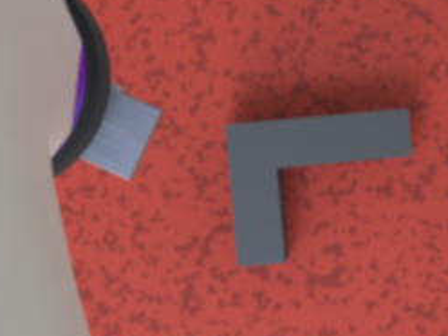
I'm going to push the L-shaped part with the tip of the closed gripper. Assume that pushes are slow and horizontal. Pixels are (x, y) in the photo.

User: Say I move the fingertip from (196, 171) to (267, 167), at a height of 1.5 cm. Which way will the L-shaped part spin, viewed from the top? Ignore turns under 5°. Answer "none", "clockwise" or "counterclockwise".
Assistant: none
